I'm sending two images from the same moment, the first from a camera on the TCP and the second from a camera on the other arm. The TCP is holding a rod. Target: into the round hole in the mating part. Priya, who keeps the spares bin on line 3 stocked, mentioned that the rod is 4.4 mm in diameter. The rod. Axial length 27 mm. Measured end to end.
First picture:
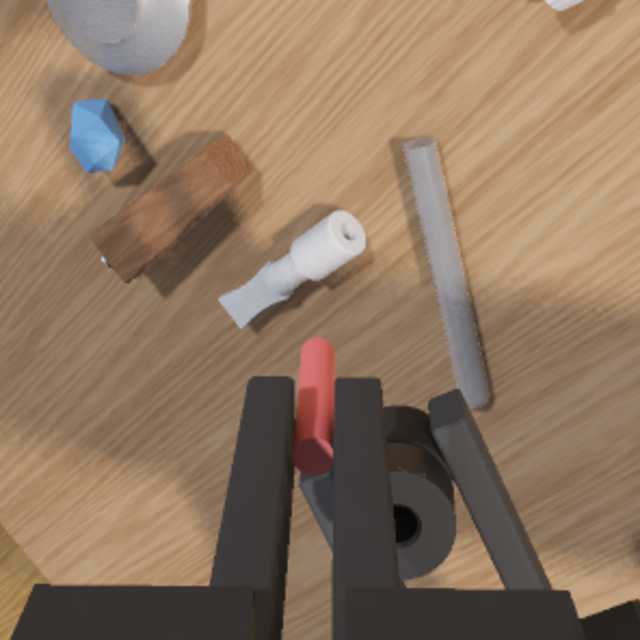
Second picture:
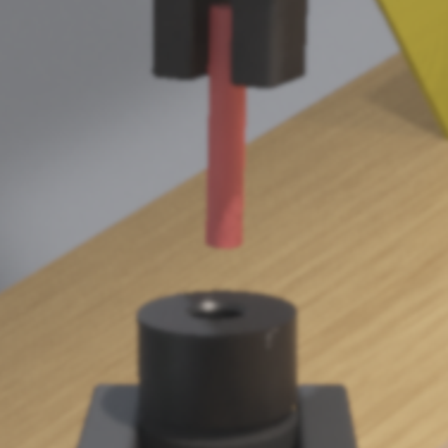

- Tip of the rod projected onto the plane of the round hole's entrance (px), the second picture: [223, 249]
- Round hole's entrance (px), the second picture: [217, 310]
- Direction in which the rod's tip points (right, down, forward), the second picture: [-0.03, 0.98, 0.20]
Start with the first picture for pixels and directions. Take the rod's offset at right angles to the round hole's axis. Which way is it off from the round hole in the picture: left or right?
Left
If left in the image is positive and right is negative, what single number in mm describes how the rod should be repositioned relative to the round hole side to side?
-13 mm
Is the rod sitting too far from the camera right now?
No
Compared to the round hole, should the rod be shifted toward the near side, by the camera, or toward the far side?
Toward the far side, 22 mm.
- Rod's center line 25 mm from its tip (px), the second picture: [229, 28]
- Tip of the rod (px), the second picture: [223, 243]
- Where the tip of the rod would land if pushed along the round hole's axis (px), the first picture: [318, 351]
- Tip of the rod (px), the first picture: [318, 353]
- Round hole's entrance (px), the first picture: [398, 526]
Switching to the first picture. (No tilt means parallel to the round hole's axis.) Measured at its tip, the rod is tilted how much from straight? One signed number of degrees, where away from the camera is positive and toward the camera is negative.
-2.8°
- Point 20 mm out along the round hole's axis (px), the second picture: [214, 101]
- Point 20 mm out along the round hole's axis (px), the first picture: [395, 612]
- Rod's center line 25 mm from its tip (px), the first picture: [313, 445]
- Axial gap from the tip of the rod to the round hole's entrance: 1 mm
